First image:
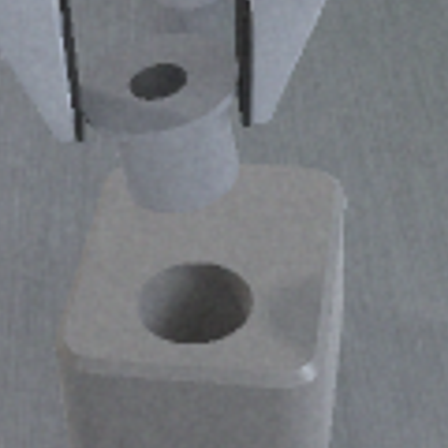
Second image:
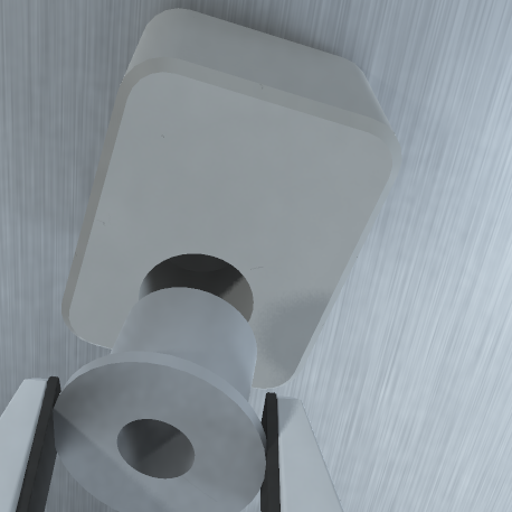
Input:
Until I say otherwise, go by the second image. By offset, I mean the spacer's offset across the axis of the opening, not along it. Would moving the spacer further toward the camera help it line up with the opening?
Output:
No
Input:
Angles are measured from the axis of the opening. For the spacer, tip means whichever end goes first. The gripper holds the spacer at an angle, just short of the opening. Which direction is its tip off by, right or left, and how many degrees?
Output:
Right, 9 degrees
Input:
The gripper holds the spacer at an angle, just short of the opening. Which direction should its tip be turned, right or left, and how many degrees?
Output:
Left, 9 degrees
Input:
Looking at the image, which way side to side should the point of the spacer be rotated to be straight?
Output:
Left
